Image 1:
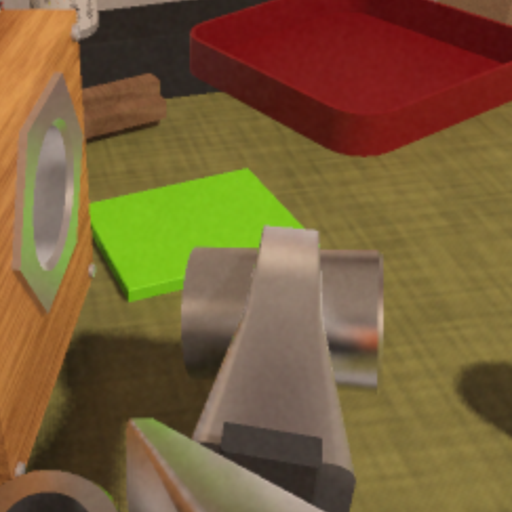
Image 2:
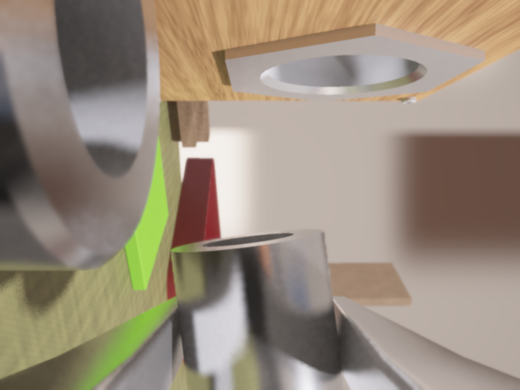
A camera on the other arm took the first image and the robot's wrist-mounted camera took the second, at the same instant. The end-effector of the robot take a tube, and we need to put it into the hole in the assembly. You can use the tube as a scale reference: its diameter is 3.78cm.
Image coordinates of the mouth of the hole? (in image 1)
(55, 195)

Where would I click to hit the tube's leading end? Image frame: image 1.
(195, 312)

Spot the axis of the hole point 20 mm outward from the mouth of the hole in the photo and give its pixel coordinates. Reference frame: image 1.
(121, 200)

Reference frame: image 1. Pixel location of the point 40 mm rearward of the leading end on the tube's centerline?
(345, 319)

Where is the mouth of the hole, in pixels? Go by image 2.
(340, 78)

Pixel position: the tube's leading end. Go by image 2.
(247, 239)

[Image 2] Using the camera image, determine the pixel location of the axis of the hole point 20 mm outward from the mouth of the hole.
(340, 149)

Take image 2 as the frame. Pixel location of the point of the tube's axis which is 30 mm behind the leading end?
(262, 360)

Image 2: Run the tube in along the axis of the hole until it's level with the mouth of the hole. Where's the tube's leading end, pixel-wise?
(247, 62)

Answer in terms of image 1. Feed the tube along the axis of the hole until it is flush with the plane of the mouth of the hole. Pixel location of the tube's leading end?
(48, 295)

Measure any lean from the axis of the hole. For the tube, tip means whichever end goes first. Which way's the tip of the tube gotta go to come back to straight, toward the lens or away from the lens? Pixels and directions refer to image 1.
Toward

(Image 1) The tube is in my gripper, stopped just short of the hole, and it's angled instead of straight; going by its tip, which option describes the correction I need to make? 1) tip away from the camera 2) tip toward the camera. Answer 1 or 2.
2

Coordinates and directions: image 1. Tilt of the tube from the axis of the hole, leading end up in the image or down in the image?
down

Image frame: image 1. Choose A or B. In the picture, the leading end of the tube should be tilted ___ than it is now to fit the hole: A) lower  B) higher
B

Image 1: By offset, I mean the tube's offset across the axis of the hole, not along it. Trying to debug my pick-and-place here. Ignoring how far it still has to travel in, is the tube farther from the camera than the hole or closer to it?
Farther

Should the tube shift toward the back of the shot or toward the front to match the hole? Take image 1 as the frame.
Toward the front

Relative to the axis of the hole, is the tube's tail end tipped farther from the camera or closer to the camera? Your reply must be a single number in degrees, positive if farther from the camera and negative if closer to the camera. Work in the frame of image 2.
-1.8
